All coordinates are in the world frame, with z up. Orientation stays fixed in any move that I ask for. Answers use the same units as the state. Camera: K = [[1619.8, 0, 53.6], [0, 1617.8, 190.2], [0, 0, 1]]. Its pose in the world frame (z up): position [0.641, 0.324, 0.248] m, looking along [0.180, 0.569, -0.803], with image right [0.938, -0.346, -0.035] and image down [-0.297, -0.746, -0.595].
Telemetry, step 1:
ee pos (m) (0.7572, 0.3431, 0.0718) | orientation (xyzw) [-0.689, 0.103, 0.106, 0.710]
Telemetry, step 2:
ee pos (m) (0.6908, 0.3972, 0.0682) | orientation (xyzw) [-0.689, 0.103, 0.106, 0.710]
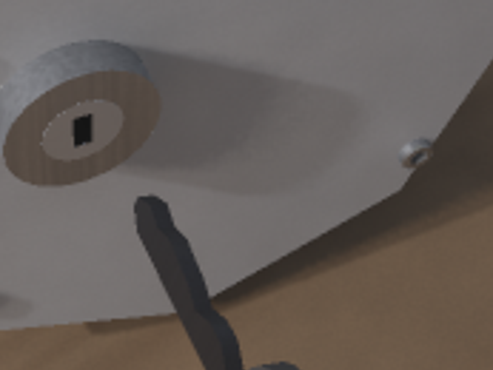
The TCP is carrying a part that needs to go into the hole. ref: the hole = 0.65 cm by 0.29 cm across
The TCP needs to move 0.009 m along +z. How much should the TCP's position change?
(0.0000, 0.0000, 0.0090)
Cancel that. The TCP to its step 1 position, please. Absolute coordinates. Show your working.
Now at (0.6908, 0.3972, 0.0682)
Move by (0.0664, -0.0541, 0.0036)
x: 0.6908 + 0.0664 = 0.7572
y: 0.3972 - 0.0541 = 0.3431
z: 0.0682 + 0.0036 = 0.0718
So: (0.7572, 0.3431, 0.0718)
